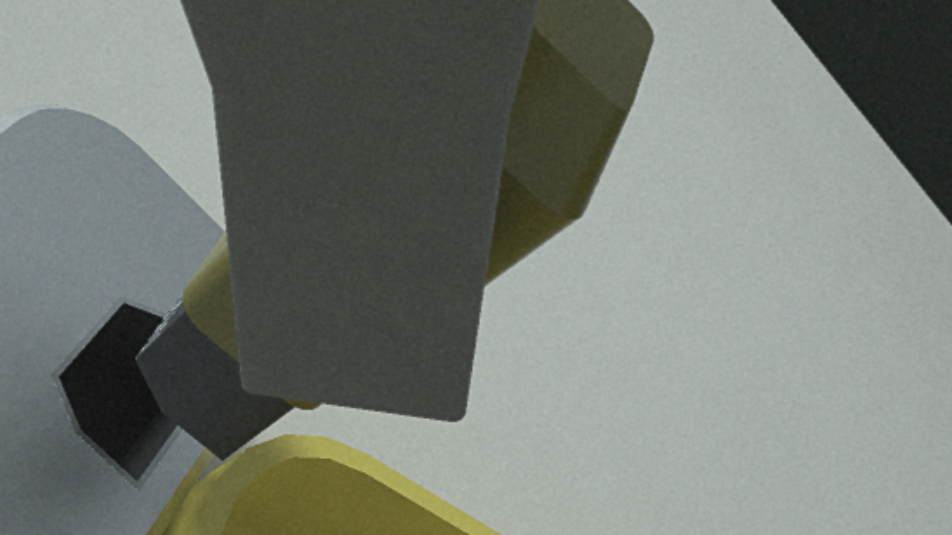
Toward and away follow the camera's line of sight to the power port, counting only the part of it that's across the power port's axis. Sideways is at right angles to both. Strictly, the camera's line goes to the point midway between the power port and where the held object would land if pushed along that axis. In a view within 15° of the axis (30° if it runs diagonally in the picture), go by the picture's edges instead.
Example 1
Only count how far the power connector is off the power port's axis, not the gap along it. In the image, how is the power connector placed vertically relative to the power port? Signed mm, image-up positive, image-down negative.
-2.7 mm
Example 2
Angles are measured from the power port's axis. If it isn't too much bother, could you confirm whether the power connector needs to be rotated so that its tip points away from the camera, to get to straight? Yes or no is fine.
No
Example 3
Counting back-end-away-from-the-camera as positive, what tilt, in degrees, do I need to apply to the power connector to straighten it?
4 degrees
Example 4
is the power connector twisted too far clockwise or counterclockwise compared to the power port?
counterclockwise
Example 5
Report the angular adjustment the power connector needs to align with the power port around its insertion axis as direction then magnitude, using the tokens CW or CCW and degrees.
CW 3
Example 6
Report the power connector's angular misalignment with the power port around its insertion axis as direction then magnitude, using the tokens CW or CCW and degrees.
CCW 3
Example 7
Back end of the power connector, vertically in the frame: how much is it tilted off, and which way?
2°, up
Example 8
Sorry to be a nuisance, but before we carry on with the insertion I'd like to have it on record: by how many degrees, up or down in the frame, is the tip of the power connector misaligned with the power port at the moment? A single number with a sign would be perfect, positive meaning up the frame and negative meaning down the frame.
-2°
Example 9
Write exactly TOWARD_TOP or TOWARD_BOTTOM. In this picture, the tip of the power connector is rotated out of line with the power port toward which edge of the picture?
TOWARD_BOTTOM
